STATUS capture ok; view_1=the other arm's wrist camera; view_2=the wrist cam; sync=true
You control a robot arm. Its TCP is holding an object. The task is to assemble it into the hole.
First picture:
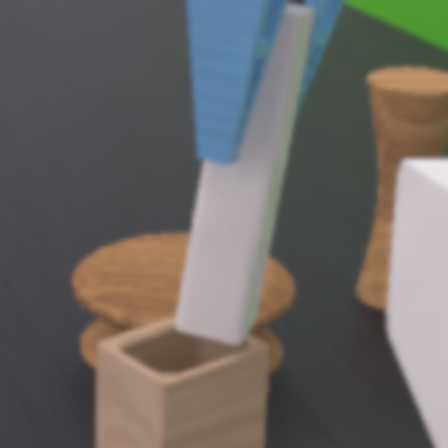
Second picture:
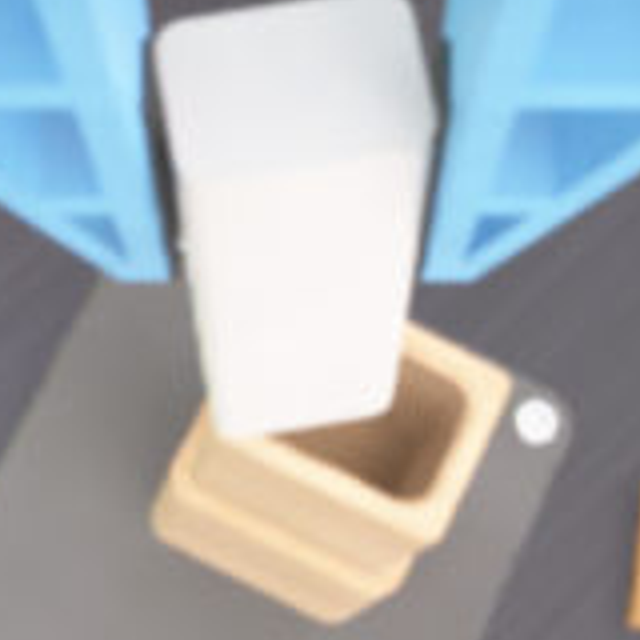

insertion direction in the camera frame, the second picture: [-0.16, 0.18, 0.97]

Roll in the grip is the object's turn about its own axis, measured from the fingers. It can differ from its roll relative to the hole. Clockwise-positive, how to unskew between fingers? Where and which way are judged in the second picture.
+10.4°

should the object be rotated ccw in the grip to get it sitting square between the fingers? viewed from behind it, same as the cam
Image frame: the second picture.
no

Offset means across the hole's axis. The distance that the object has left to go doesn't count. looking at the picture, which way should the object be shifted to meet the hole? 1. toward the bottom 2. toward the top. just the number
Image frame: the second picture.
1

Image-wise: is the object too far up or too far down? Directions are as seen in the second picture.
Too far up
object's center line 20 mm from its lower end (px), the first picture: (235, 217)

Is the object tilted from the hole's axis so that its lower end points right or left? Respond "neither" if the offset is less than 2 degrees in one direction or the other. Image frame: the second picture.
right
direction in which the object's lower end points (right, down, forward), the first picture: [-0.15, 0.97, 0.22]
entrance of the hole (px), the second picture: (365, 405)
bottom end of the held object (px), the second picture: (295, 367)
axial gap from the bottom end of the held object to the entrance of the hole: 2 mm
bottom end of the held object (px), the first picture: (215, 323)
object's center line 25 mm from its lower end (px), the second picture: (295, 271)
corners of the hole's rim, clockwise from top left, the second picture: (308, 300), (480, 389), (422, 512), (246, 421)

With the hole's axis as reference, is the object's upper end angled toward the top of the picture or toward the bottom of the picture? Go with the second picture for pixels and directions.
up

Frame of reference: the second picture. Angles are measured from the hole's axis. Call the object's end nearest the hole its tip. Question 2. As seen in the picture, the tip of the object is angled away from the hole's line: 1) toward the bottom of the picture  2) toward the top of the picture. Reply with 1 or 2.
1
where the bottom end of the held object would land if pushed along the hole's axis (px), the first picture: (215, 332)
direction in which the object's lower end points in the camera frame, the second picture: [0.00, 0.27, 0.96]
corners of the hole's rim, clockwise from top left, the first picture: (114, 344), (198, 317), (251, 345), (166, 375)
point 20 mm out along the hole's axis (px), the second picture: (409, 355)
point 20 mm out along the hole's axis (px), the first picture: (186, 240)
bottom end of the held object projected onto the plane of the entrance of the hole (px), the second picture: (292, 372)
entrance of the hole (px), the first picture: (183, 344)

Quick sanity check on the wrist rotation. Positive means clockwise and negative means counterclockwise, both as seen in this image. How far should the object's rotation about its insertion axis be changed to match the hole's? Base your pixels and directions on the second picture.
35.9°

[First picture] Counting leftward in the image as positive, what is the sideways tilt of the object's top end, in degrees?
-7.8°

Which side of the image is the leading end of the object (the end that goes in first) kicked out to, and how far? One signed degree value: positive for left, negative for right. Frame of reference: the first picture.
7.8°

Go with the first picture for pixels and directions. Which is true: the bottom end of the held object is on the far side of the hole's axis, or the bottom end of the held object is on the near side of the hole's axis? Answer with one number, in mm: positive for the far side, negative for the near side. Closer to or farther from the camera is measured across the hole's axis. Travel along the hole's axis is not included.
6

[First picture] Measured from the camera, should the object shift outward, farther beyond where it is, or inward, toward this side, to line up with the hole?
Inward
